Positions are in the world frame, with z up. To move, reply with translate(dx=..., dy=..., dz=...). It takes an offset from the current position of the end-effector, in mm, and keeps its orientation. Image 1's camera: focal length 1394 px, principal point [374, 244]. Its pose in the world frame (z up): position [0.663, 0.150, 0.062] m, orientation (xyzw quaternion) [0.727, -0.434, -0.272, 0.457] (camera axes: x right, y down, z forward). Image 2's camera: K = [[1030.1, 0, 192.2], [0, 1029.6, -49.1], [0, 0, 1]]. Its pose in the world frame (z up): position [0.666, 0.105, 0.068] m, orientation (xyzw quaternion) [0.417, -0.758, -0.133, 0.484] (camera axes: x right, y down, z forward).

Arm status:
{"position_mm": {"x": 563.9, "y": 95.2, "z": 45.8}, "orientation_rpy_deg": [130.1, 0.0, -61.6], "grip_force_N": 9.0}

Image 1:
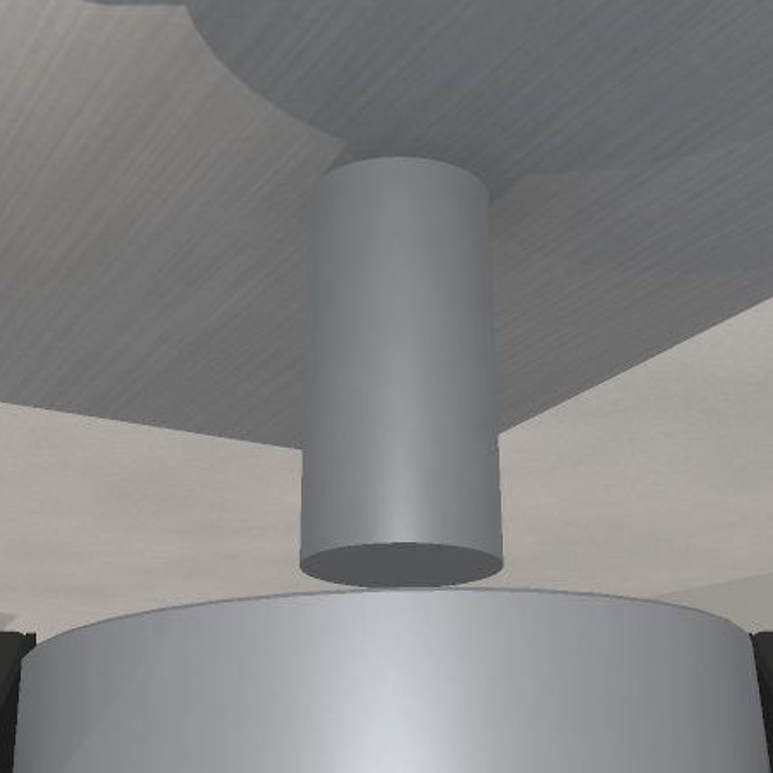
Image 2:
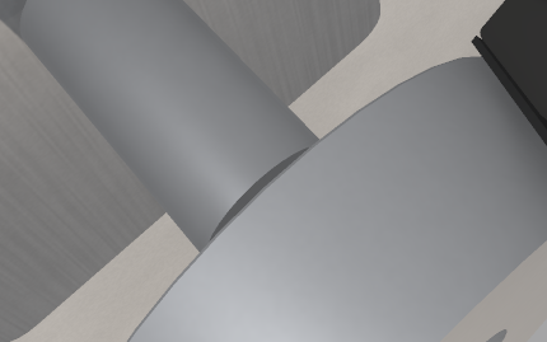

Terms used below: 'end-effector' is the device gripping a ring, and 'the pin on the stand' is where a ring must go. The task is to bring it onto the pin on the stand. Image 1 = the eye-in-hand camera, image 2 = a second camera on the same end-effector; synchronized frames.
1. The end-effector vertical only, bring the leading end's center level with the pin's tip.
translate(dx=0.0, dy=0.0, dz=-8.1)
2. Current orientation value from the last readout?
[130.1, 0.0, -61.6]
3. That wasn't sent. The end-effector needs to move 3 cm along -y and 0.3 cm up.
translate(dx=0.0, dy=-30.0, dz=3.0)
